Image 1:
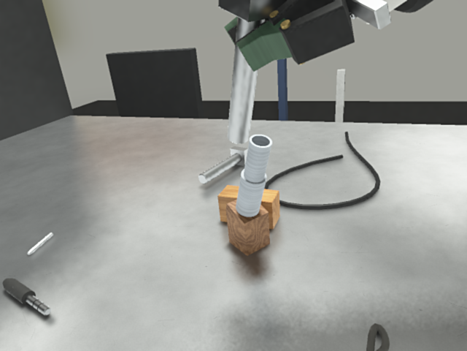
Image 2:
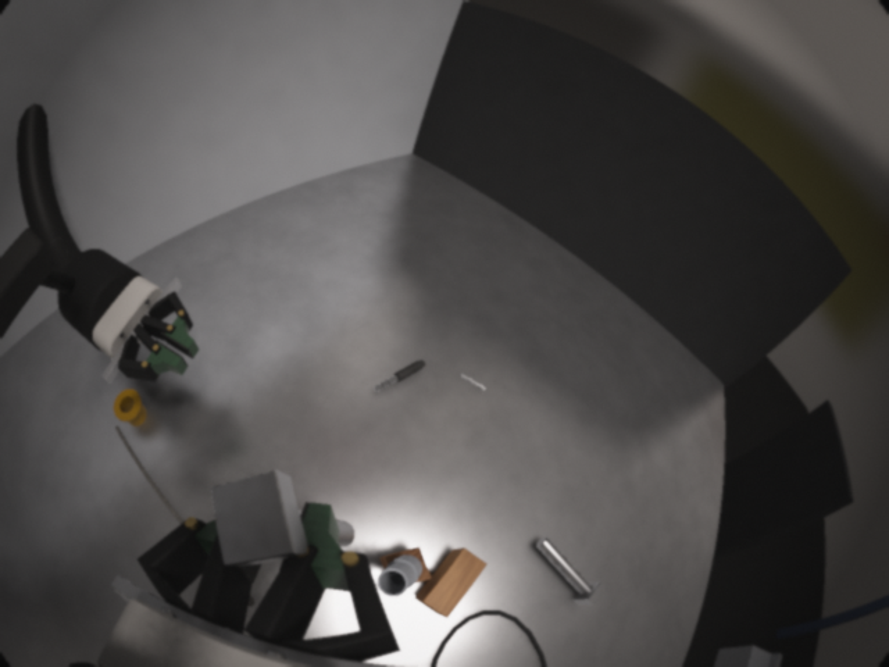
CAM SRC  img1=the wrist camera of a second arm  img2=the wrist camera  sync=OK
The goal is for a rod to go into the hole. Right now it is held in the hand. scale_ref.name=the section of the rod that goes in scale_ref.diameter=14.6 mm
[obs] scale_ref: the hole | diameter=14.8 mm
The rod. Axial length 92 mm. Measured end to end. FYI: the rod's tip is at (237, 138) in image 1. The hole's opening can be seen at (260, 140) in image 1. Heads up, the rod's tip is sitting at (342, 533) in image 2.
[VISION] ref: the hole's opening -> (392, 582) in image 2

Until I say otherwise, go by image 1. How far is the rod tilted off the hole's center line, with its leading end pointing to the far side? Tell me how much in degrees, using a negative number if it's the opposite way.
1.6
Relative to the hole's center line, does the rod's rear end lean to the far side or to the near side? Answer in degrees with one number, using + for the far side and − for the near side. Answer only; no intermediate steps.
-1.6
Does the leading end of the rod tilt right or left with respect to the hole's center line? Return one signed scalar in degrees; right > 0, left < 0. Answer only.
1.6
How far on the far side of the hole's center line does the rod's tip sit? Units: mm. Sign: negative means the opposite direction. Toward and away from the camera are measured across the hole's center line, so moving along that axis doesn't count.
-33
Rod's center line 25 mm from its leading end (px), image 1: (241, 106)
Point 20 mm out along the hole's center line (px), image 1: (265, 118)
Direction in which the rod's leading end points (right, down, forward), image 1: [-0.08, 0.75, 0.66]
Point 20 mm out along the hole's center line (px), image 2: (386, 588)
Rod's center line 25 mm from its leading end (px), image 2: (326, 532)
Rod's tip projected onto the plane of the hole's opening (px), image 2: (353, 533)
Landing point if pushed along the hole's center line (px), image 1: (234, 162)
